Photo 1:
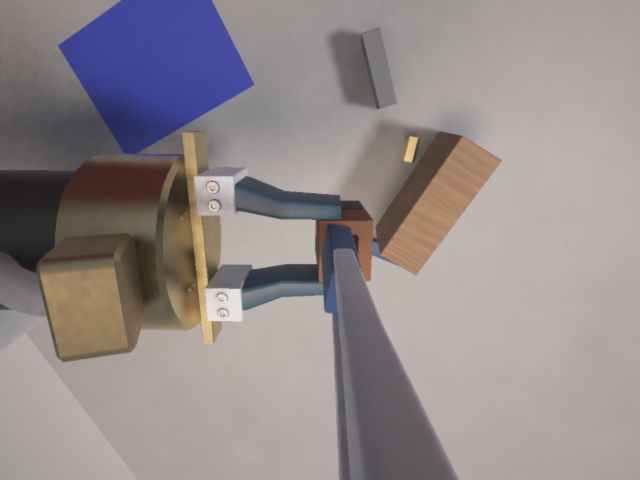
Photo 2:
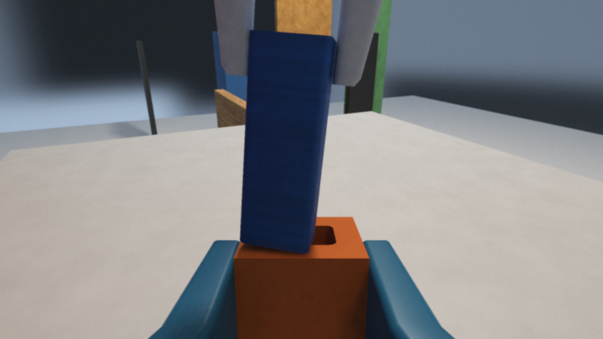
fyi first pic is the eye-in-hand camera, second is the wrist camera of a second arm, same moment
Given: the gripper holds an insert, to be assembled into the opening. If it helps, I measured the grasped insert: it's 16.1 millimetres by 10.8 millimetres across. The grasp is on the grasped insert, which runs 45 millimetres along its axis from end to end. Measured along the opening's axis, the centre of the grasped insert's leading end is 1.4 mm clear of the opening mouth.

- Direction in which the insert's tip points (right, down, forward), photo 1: [0.00, -0.39, 0.92]
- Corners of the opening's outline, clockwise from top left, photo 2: [270, 225], [332, 225], [337, 244], [265, 244]
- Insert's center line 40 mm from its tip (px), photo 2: [292, 60]

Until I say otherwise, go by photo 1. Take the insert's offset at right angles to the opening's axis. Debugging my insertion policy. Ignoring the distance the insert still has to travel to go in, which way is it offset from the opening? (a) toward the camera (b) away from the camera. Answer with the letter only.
a
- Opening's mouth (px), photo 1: [345, 252]
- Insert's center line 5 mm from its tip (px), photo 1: [336, 246]
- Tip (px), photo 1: [336, 241]

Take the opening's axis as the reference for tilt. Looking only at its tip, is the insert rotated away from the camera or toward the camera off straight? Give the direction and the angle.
Toward the camera, 4.4°

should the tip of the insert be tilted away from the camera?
yes
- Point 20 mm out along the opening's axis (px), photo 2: [301, 156]
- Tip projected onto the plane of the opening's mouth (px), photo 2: [278, 243]
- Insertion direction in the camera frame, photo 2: [0.00, 0.97, 0.23]

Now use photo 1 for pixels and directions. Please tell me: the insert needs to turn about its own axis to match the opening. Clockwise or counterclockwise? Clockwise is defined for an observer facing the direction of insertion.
Counterclockwise

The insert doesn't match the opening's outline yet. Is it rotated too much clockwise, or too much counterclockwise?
It's rotated too much clockwise.
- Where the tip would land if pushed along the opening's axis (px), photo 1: [335, 240]
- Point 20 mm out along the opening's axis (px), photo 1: [351, 269]
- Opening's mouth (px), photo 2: [301, 234]
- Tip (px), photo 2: [278, 237]

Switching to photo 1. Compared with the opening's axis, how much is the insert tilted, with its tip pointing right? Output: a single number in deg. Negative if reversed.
+3.5

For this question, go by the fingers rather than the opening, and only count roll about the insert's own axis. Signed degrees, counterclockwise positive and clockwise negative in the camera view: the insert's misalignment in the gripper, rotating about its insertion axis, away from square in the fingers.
-10.5°

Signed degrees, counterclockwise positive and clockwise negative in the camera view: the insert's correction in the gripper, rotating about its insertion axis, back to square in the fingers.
10.5°

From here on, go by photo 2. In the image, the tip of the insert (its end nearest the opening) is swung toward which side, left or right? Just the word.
left

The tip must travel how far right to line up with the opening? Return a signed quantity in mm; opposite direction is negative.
+5.6

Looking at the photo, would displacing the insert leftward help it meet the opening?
No
